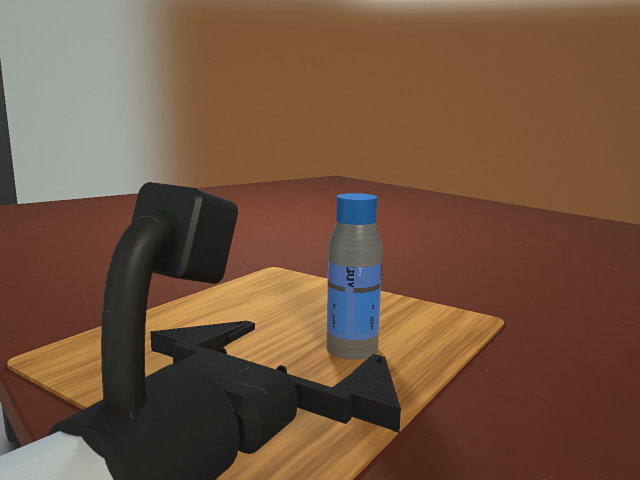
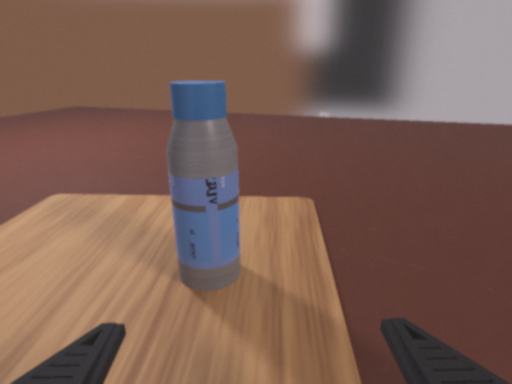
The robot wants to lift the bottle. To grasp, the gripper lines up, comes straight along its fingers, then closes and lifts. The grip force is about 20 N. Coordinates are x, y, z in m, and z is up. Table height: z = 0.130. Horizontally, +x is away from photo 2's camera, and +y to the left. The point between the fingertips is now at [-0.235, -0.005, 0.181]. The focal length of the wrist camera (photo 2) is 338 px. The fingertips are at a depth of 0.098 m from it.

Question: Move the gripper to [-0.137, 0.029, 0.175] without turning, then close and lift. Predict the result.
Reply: It's held firmly, and lifts cleanly.

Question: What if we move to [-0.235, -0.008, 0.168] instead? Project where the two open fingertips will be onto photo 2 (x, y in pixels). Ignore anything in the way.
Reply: [142, 363] and [384, 359]

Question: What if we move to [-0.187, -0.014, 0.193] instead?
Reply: [185, 218] and [365, 216]

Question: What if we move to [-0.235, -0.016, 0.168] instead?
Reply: [168, 363] and [410, 358]

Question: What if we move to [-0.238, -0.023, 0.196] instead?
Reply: [182, 294] and [459, 289]

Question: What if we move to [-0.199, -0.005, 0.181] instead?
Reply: [159, 259] and [348, 256]

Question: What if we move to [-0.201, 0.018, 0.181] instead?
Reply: [99, 262] and [291, 259]

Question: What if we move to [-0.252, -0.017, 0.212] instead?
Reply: [136, 273] and [486, 268]
